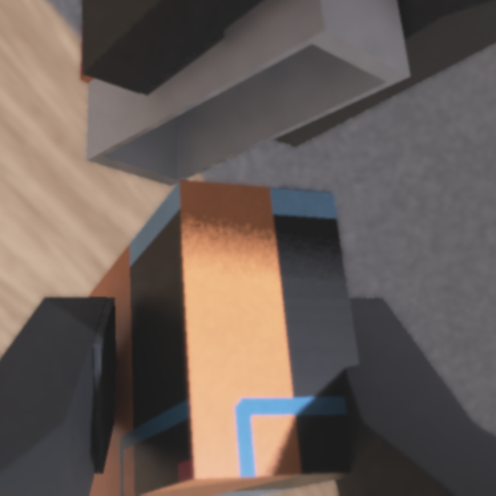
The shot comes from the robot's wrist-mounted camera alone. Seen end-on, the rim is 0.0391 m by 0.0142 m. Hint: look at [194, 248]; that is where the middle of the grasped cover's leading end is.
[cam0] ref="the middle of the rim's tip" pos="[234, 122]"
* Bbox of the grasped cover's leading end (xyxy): [89, 177, 333, 296]
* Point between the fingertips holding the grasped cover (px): [213, 354]
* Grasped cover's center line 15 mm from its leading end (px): [201, 367]
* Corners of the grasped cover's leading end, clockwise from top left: [178, 177], [333, 190], [205, 296], [89, 292]
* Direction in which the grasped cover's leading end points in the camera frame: [-0.06, -0.88, 0.48]
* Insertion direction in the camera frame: [-0.04, -0.88, 0.47]
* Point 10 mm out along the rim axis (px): [239, 202]
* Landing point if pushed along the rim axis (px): [192, 182]
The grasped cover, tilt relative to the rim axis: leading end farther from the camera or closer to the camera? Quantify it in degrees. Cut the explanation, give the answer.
1 degree farther
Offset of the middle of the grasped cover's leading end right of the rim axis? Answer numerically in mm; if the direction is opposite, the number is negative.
-5.7
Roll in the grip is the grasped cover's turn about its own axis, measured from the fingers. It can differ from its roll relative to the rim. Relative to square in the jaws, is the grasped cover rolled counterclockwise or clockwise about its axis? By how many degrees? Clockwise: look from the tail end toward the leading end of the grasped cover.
20 degrees clockwise
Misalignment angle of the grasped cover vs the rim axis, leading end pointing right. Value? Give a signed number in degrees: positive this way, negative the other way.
-1
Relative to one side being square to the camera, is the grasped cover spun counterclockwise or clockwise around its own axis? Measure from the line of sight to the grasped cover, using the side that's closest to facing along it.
Clockwise
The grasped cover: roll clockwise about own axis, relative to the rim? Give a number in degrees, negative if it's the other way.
-23
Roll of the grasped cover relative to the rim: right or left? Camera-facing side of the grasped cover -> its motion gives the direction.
Left
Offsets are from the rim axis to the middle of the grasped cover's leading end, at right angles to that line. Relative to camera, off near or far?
Far
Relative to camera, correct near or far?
Near
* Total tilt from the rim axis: 1 degree
